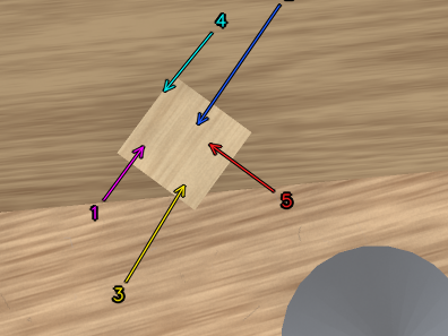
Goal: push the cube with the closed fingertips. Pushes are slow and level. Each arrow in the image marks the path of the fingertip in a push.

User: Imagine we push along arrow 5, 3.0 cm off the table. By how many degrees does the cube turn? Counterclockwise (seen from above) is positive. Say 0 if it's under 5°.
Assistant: 21
